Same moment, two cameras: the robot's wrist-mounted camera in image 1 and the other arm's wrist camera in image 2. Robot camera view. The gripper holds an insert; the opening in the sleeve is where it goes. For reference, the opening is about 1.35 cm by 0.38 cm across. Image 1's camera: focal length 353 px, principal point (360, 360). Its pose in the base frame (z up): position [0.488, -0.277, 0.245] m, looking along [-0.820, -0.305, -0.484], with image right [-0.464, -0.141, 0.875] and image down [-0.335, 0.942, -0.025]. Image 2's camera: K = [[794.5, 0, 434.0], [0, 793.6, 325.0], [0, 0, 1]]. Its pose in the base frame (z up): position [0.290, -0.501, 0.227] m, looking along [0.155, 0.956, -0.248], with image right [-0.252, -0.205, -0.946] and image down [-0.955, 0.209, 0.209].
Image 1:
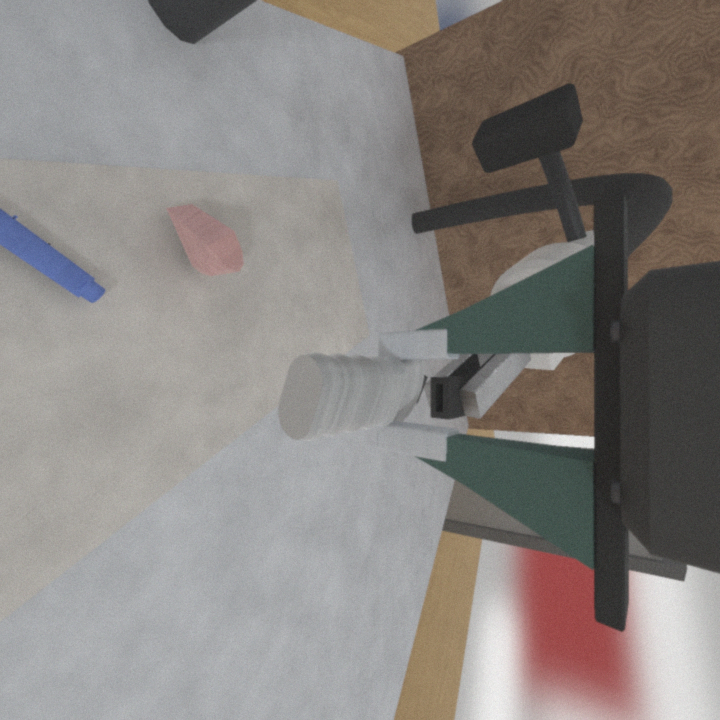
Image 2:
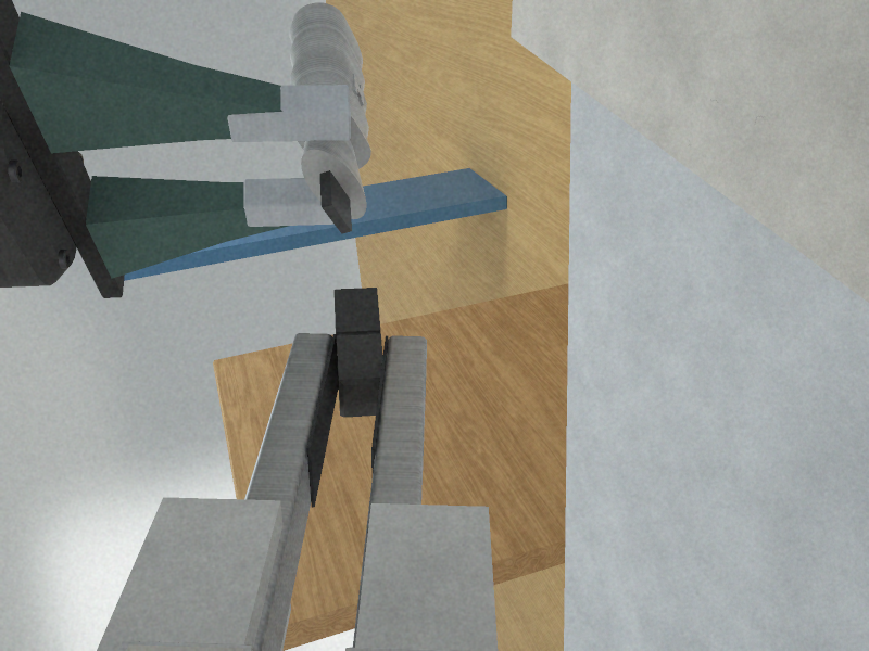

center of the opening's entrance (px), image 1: (439, 398)
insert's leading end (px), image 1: (420, 388)
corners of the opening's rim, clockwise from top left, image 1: (435, 383), (443, 383), (442, 412), (435, 411)
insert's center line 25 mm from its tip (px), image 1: (384, 391)
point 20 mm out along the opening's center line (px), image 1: (416, 400)
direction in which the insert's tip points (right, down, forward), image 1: [0.65, 0.02, 0.76]
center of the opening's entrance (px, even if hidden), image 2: (355, 308)
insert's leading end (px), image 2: (337, 219)
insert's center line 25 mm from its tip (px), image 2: (332, 143)
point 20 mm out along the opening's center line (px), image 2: (350, 240)
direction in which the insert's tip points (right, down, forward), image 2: [0.11, 0.87, -0.48]
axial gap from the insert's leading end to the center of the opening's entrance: 23 mm
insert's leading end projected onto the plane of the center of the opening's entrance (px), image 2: (341, 297)
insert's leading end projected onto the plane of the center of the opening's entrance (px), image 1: (445, 386)

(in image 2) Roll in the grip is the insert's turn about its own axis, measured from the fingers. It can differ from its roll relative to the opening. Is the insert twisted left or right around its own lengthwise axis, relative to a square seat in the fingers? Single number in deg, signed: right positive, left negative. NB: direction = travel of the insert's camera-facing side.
-23

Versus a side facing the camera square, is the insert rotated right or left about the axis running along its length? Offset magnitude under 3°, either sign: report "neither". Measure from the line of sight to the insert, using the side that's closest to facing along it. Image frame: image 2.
left

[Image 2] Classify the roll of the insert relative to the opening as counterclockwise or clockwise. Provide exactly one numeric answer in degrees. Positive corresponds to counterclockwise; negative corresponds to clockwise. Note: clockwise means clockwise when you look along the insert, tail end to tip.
-23

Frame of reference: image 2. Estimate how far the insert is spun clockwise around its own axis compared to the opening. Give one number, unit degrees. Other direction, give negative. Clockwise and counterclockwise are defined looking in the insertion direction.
23

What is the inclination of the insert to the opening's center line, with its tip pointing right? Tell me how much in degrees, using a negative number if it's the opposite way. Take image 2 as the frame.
0

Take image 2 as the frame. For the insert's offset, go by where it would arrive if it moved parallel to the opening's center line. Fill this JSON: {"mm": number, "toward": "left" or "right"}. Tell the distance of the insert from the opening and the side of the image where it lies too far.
{"mm": 3, "toward": "left"}

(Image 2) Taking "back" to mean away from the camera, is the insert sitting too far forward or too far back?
too far forward

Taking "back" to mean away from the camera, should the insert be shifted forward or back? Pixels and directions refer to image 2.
back

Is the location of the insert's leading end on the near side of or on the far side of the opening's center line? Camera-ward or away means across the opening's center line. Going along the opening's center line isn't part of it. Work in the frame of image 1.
near side

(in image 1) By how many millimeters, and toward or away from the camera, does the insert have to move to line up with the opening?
4 mm away from the camera.
